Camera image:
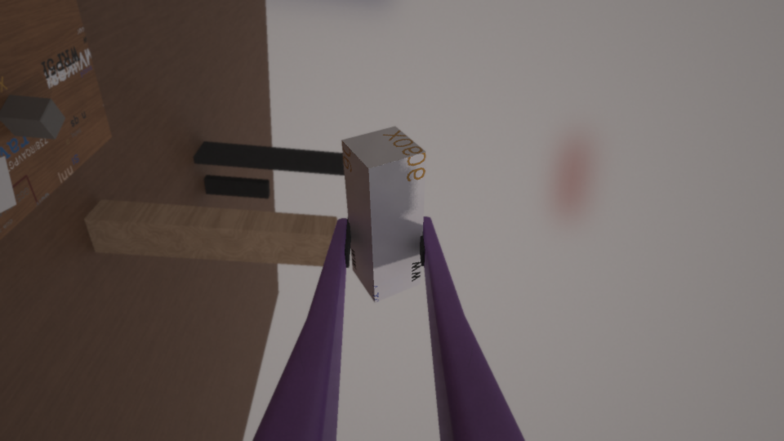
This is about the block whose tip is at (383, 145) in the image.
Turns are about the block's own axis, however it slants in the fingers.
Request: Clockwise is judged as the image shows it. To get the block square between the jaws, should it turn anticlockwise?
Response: no

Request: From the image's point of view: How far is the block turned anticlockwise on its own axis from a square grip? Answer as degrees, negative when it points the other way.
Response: 27.2

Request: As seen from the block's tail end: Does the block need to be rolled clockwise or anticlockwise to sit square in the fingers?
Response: anticlockwise
